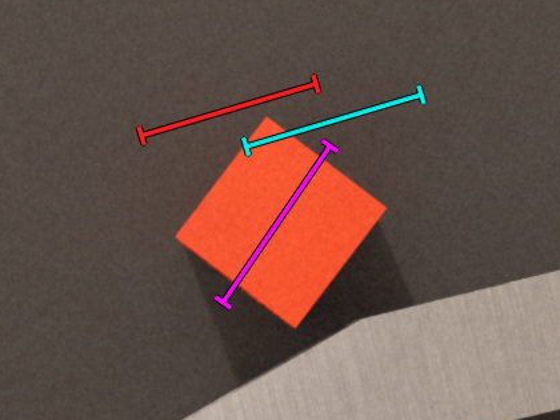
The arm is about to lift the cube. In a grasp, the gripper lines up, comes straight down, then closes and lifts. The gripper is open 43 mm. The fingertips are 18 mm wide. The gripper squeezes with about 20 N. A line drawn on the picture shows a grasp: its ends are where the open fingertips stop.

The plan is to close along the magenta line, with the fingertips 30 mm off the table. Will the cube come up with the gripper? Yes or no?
Yes
